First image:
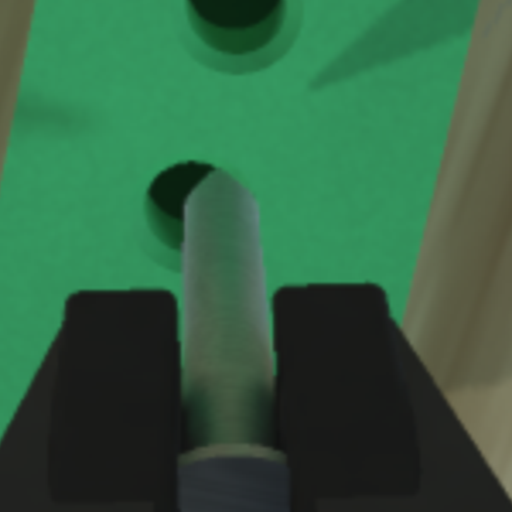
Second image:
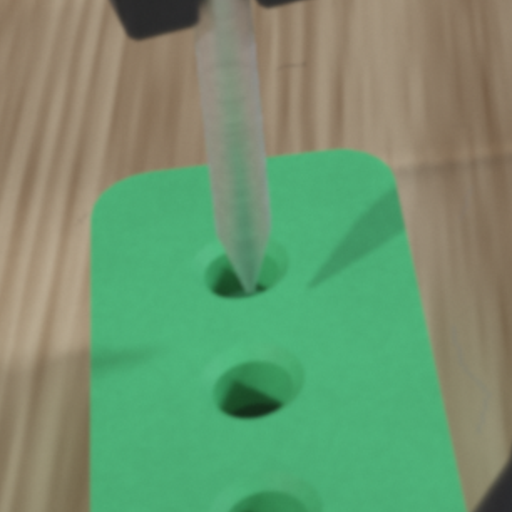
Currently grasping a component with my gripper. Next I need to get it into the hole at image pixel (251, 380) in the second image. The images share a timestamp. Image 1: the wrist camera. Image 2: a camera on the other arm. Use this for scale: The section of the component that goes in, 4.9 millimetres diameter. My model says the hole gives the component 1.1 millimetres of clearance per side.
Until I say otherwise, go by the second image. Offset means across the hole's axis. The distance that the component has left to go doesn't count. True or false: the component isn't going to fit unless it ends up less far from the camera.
True
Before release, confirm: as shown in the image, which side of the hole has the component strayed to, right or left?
Right
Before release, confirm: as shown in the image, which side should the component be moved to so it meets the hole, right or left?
Left
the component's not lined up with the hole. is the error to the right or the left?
to the right
